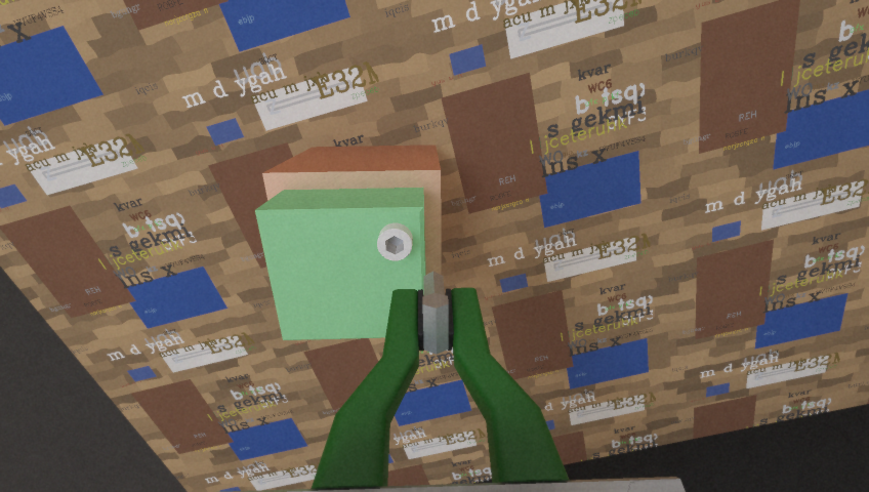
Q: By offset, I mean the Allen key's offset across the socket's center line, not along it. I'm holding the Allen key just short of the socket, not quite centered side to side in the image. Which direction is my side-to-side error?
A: Rightward.
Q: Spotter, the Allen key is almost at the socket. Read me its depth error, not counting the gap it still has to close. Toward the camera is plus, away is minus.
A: -1.5 mm
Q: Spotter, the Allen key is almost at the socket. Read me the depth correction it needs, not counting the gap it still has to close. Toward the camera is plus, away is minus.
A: +1.5 mm
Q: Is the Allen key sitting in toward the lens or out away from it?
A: out
